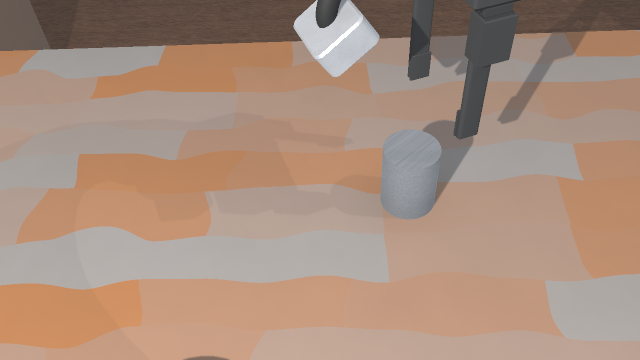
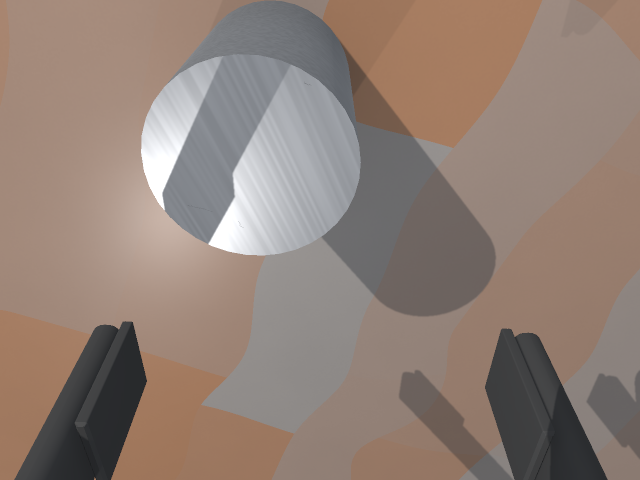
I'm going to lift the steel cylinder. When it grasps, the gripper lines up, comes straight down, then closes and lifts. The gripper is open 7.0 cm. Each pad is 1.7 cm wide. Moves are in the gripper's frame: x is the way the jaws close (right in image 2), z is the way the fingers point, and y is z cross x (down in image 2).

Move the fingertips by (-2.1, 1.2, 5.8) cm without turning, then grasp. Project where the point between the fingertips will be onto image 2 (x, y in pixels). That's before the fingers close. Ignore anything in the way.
(248, 240)

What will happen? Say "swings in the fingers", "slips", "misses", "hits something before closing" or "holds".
misses

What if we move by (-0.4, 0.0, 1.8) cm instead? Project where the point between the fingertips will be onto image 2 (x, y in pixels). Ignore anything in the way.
(299, 296)

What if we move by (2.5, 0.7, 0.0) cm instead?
(439, 379)

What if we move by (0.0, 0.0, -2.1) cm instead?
(314, 446)

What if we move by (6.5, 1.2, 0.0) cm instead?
(621, 401)

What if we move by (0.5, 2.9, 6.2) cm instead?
(334, 277)

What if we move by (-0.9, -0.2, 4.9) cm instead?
(285, 219)

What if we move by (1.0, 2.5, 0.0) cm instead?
(360, 435)
